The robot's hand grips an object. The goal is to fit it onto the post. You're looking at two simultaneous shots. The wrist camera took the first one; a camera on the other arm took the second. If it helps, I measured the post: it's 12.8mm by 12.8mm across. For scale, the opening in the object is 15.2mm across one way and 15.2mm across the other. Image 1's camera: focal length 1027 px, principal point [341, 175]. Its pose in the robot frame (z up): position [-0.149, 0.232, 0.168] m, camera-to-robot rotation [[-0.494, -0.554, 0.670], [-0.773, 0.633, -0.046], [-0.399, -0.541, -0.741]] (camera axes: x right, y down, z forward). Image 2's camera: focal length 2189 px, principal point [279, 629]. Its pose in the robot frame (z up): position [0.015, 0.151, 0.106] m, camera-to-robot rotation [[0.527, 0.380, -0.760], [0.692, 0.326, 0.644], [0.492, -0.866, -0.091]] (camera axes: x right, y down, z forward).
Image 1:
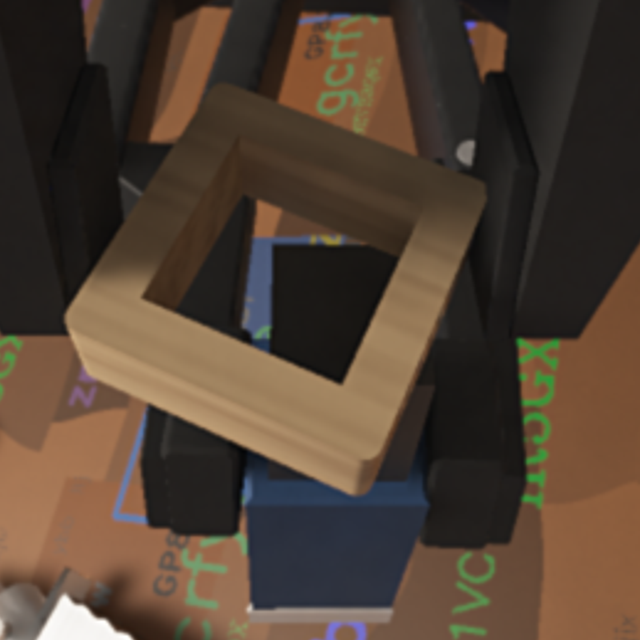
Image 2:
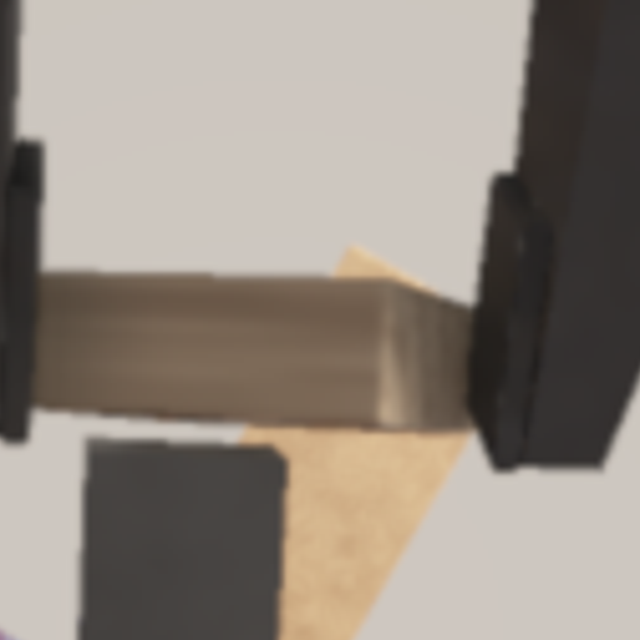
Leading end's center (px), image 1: [286, 303]
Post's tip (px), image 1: [350, 311]
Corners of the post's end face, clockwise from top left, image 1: [272, 243], [424, 245], [435, 385], [268, 384]
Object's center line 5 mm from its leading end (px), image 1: [286, 275]
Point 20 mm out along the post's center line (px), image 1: [370, 159]
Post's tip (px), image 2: [182, 447]
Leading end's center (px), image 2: [262, 424]
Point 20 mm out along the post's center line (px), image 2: [196, 134]
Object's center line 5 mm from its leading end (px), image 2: [266, 348]
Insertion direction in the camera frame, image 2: [-0.05, 0.99, 0.15]
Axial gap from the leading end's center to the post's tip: 0.0017 m
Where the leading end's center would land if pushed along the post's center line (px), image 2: [261, 450]
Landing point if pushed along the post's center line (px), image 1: [286, 314]
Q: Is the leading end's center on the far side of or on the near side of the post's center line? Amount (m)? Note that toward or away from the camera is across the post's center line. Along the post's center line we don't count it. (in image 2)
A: 0.0007 m to the far side
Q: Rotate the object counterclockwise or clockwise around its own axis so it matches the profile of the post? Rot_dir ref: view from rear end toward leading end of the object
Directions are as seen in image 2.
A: Counterclockwise
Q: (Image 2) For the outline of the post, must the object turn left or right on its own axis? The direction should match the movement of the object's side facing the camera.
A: Right
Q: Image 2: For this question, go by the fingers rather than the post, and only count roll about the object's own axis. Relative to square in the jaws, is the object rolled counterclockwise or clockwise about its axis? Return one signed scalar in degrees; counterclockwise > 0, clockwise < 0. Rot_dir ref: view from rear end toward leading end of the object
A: -24
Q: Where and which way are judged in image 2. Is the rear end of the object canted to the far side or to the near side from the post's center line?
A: Far side
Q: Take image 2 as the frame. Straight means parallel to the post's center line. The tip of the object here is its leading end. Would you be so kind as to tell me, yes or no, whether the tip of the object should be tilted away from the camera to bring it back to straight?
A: Yes
